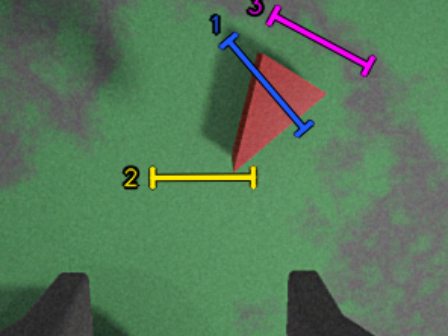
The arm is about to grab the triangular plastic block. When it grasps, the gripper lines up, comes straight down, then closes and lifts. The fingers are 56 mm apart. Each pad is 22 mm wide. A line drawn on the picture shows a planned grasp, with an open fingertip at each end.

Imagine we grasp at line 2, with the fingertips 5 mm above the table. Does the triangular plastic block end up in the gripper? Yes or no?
No
